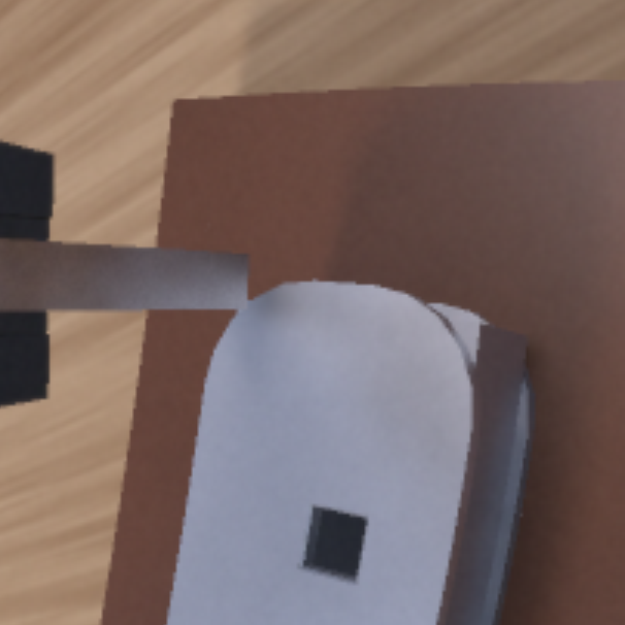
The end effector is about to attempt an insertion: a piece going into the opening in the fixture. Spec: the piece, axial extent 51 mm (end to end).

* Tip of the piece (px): (225, 281)
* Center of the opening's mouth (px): (333, 543)
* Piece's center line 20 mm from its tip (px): (137, 278)
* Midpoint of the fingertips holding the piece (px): (15, 275)
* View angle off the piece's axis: 34 deg
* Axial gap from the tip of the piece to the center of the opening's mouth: 7.1 mm
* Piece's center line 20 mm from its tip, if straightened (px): (134, 261)
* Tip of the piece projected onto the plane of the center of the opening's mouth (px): (253, 287)
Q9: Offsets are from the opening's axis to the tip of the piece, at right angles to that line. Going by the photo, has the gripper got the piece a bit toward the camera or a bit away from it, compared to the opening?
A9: A bit away from the camera, 16.3 mm.
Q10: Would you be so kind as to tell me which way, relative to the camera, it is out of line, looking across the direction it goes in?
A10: Away from the camera
